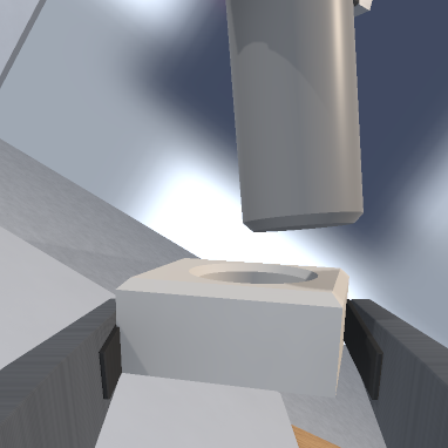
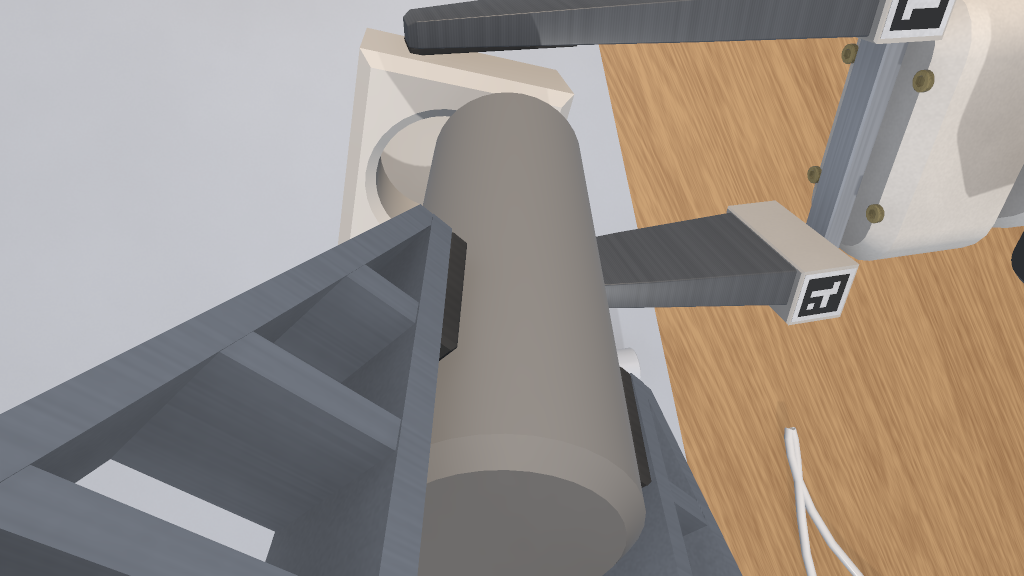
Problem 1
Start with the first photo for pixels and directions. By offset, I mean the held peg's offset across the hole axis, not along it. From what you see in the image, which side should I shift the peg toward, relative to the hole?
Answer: The left
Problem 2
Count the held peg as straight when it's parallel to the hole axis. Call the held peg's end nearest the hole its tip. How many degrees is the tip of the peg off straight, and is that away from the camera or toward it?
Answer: 7°, toward the camera
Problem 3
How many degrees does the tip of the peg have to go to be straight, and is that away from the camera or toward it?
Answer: 7°, away from the camera
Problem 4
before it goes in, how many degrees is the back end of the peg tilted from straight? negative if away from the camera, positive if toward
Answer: -7°
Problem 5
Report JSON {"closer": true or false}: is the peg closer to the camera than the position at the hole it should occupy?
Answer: {"closer": true}
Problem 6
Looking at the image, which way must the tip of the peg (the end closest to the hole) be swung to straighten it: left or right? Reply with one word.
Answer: left
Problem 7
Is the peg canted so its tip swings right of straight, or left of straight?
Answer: Right
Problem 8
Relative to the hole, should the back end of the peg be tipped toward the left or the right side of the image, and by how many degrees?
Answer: Toward the right side, 7 degrees
